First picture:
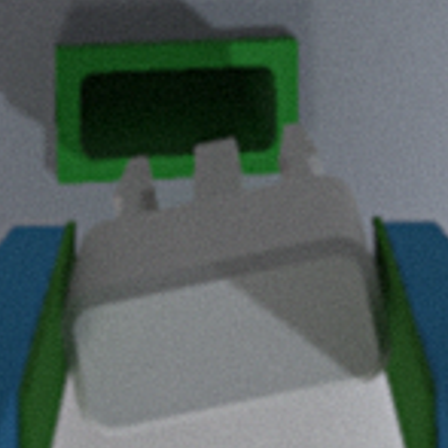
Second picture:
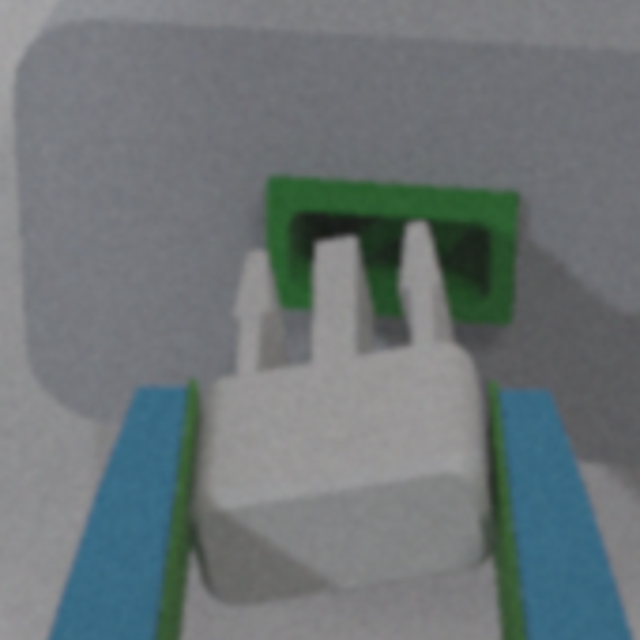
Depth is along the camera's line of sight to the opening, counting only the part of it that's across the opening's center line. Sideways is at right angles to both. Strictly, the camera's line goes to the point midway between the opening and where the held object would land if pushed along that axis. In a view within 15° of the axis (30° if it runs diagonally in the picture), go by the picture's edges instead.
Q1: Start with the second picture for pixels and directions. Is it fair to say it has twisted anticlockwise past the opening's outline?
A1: Yes
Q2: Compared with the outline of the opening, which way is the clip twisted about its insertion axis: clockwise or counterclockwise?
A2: It's twisted counterclockwise.
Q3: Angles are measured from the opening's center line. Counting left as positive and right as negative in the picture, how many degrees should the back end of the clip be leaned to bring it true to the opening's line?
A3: 7°
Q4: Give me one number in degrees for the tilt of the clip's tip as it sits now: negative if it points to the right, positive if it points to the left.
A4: +7°
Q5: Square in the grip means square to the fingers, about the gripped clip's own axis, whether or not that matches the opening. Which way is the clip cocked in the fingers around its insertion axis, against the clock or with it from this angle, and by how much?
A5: Against the clock, 12°
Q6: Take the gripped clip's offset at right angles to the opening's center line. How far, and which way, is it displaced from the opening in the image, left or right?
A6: 4 mm left
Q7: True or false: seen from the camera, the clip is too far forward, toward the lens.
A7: True
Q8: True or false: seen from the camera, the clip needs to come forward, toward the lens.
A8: False
